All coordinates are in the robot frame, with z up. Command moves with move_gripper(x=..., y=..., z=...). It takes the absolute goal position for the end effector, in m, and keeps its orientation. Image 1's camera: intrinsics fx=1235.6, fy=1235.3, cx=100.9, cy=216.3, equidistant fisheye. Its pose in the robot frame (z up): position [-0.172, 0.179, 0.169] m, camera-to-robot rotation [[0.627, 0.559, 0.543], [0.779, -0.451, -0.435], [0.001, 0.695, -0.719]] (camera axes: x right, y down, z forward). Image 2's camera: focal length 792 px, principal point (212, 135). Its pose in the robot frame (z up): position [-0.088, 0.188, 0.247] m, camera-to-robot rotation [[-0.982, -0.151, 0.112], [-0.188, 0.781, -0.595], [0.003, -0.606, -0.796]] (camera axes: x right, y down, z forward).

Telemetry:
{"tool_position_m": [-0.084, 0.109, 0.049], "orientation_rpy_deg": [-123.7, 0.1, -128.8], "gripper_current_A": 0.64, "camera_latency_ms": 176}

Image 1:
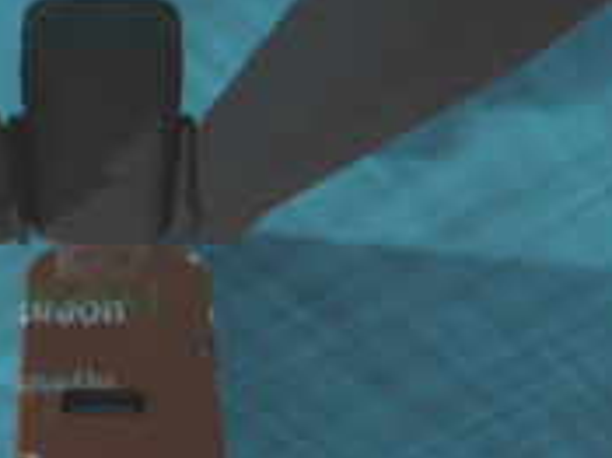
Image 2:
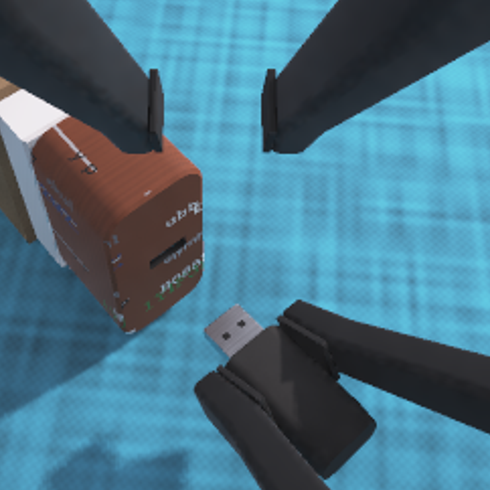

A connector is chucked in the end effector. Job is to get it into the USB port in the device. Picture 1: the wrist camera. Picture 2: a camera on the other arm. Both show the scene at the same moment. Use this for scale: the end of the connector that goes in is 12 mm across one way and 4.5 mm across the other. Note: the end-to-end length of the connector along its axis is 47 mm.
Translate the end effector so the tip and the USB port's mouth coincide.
move_gripper(x=-0.067, y=0.096, z=0.056)
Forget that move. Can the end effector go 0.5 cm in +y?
move_gripper(x=-0.084, y=0.114, z=0.049)
